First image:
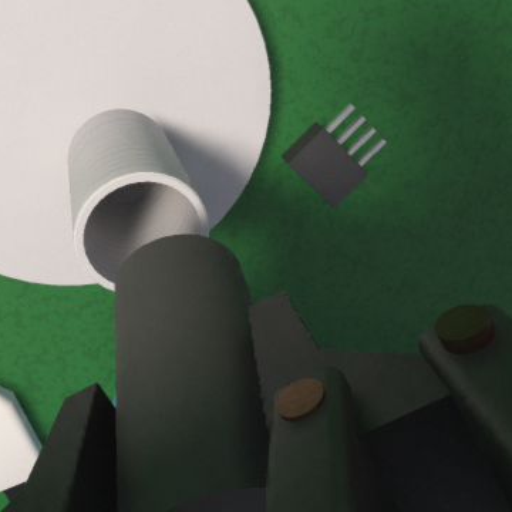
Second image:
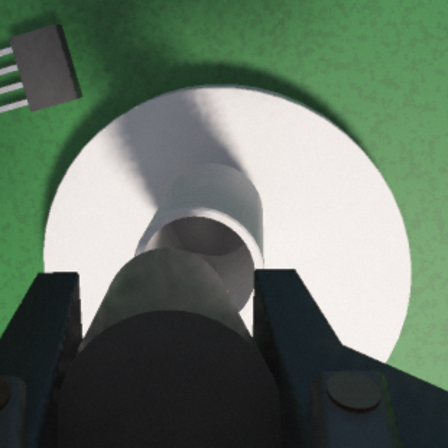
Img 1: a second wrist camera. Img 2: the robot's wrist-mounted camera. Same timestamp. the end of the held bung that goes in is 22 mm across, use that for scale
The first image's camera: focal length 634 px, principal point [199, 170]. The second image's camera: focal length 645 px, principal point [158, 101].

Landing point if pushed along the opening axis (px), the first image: [159, 230]
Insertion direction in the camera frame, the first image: [-0.21, -0.35, 0.91]
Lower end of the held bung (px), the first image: [179, 285]
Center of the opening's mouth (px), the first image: [143, 236]
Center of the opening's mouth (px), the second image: [197, 272]
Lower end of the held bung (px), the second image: [167, 310]
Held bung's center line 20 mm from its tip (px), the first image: [198, 387]
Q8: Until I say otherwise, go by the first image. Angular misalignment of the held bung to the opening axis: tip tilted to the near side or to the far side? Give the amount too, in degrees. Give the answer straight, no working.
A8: 10 degrees to the near side
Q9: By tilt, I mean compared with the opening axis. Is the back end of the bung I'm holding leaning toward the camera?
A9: No.
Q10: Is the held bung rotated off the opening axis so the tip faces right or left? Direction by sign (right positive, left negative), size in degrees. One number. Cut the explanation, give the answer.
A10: 6
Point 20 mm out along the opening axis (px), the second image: [185, 316]
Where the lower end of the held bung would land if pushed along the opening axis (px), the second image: [181, 267]
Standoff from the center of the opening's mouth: 19.8 mm
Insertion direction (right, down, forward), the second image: [0.15, -0.10, 0.98]
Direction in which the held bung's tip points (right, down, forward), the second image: [0.01, 0.04, 1.00]
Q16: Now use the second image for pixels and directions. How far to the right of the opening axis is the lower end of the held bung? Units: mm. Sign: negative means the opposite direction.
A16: -3.2
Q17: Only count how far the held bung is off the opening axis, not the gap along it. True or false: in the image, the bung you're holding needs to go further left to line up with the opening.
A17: False
